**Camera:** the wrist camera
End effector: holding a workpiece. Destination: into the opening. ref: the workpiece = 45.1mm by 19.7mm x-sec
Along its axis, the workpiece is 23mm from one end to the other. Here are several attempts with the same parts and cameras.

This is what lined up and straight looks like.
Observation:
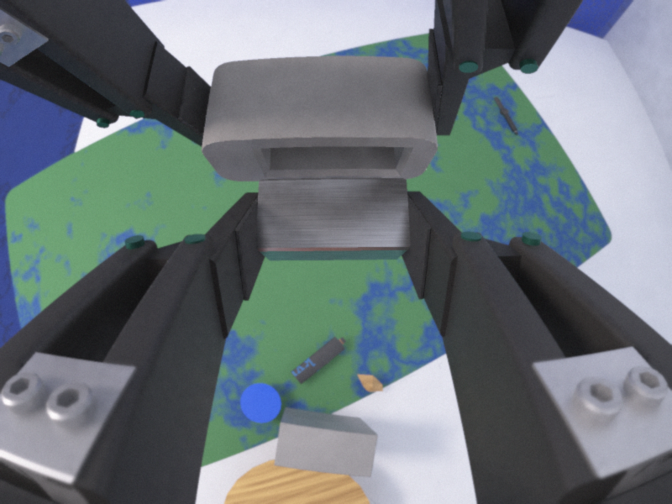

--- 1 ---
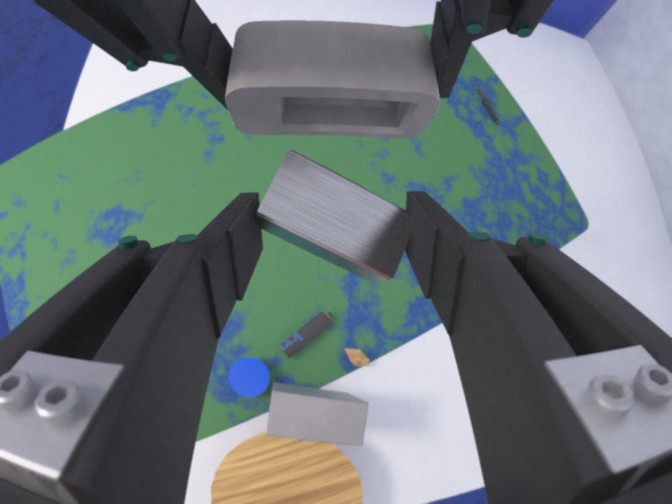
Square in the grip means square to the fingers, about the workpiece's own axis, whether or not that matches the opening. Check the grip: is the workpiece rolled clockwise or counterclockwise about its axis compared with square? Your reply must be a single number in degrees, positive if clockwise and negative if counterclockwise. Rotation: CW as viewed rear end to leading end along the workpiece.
17
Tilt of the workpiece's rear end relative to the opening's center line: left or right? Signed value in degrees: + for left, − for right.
24
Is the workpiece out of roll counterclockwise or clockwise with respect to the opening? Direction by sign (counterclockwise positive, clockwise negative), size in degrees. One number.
-12
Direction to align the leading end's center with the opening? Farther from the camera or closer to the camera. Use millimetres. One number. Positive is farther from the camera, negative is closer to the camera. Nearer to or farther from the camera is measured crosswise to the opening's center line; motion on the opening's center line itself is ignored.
4.2
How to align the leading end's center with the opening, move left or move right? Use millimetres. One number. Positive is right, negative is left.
-0.5
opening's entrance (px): [344, 116]

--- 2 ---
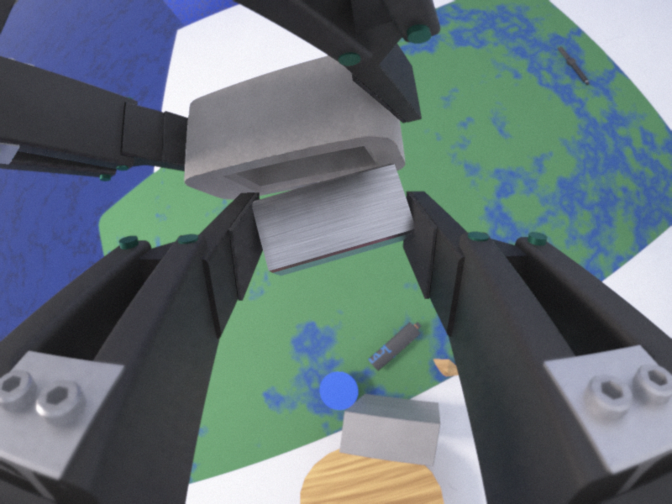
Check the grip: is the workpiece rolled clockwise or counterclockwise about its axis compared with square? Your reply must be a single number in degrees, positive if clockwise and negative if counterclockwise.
0
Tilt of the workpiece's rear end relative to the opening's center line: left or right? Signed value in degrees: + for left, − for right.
-12
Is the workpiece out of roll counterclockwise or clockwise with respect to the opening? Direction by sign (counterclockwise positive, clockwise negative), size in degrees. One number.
-19
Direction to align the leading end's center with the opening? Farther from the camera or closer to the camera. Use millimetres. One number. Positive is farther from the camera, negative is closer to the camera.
3.2
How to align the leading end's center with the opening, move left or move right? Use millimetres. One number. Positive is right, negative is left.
-6.0
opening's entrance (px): [304, 172]

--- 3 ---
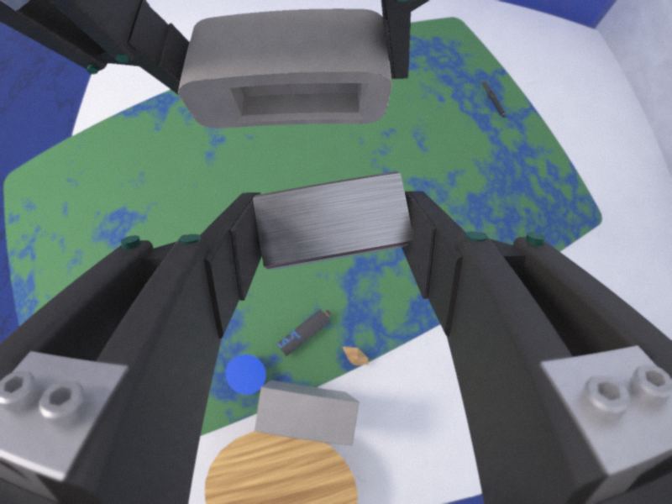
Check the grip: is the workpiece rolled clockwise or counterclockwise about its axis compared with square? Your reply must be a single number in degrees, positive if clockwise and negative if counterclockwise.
1
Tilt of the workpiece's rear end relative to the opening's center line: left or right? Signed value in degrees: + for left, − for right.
-10
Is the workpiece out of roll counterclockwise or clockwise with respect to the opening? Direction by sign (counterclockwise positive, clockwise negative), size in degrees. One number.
0
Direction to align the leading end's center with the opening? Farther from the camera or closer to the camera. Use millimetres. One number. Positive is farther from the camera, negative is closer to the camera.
2.7
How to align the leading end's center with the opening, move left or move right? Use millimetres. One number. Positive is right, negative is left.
-10.7
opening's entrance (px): [296, 103]

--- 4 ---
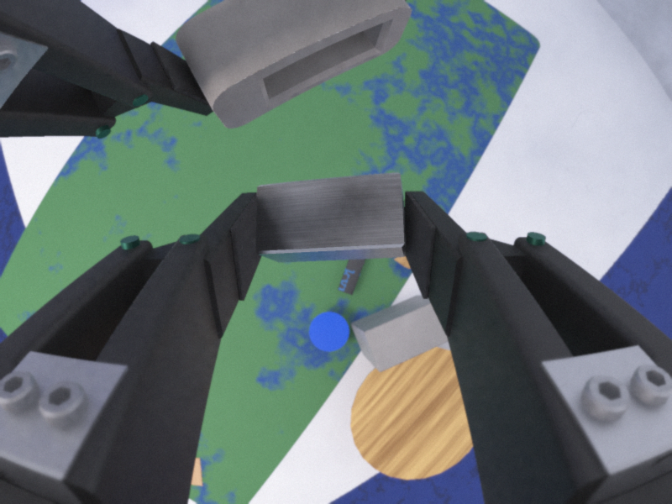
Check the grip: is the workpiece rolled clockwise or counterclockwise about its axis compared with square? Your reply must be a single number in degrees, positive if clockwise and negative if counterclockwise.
-13
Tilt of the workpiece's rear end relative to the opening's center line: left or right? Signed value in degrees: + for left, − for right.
27
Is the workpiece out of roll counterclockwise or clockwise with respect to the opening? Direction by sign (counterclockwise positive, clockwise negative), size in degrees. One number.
13
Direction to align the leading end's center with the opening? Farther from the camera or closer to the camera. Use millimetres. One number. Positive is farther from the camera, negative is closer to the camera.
3.0
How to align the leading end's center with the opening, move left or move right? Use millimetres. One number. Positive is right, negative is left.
20.6
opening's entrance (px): [327, 63]

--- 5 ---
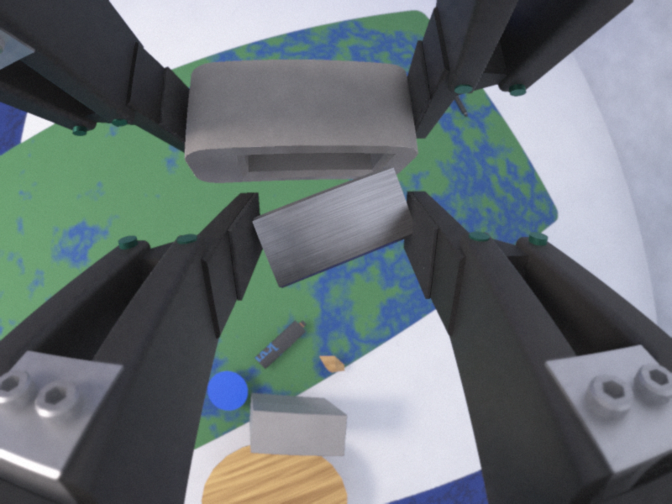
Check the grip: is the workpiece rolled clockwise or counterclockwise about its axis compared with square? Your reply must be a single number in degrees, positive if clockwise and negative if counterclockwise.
7
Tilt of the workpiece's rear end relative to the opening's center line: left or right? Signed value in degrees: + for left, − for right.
-18
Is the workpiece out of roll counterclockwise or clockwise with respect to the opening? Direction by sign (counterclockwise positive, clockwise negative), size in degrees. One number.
5
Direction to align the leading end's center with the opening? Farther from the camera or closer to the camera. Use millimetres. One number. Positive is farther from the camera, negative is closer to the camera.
5.3
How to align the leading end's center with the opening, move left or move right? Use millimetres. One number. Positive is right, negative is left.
-1.6
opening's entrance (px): [314, 166]

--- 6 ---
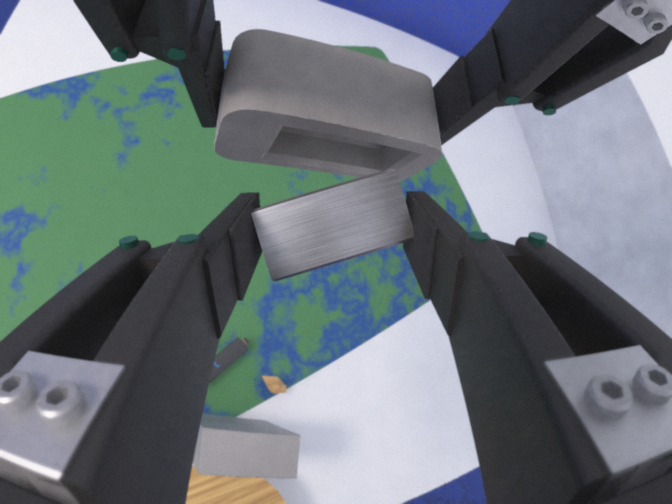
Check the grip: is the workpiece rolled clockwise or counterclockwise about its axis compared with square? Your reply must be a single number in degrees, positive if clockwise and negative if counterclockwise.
2
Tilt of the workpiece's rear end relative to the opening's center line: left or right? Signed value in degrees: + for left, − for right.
-16
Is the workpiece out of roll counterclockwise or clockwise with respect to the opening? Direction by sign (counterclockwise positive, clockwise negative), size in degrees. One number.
23
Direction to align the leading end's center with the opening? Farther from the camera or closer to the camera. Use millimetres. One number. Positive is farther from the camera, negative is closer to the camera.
2.1
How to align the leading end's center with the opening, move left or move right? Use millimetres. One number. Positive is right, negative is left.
6.2
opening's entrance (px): [341, 155]

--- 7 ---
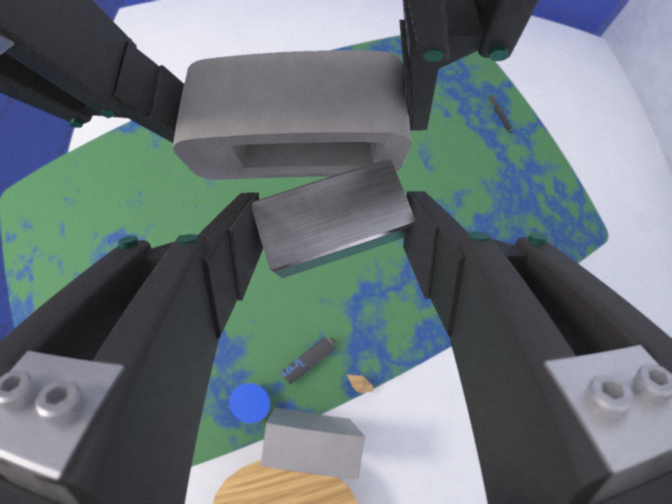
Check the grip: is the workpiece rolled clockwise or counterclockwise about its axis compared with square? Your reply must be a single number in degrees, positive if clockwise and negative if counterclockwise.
0
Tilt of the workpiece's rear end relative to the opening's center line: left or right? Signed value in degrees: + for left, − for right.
-18
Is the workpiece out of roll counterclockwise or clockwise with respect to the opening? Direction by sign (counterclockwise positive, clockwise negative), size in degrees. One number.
0
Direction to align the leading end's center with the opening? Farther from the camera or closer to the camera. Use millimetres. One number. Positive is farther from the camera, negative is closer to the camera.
-2.4
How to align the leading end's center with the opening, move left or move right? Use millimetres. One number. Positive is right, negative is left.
-5.7
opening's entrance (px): [304, 159]
